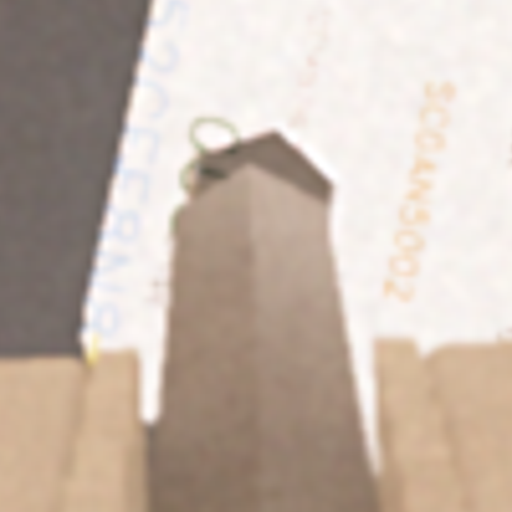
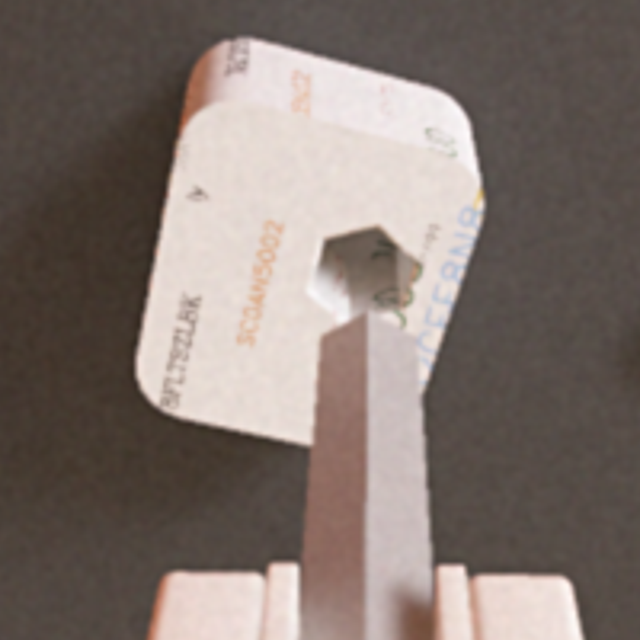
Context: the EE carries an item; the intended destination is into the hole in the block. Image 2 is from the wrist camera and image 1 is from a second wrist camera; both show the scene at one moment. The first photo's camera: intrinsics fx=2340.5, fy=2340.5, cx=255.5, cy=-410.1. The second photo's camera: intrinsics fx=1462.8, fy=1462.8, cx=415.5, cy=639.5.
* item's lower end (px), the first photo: x=252, y=252
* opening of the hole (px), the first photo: x=260, y=211
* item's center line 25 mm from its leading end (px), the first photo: x=256, y=348
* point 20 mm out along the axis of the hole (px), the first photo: x=255, y=244
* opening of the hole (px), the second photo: x=362, y=276
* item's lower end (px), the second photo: x=368, y=362
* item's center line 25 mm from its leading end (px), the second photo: x=367, y=458
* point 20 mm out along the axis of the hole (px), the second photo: x=366, y=353
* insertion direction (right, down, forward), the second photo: [-0.05, -0.66, 0.75]
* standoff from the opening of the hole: 23 mm
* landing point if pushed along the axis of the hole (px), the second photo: x=363, y=275
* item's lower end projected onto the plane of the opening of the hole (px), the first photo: x=259, y=214
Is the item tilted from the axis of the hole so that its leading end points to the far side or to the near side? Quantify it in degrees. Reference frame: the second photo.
6° to the far side
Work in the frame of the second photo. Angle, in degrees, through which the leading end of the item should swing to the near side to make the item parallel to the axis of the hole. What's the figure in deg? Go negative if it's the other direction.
6
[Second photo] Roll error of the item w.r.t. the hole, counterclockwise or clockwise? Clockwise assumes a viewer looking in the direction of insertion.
counterclockwise
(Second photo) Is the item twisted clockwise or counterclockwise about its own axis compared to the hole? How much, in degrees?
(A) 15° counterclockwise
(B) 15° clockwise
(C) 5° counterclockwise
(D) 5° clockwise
A
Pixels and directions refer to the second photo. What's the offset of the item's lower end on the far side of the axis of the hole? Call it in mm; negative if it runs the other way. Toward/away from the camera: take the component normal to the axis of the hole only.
0
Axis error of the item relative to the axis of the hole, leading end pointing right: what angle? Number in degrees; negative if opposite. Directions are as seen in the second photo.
1
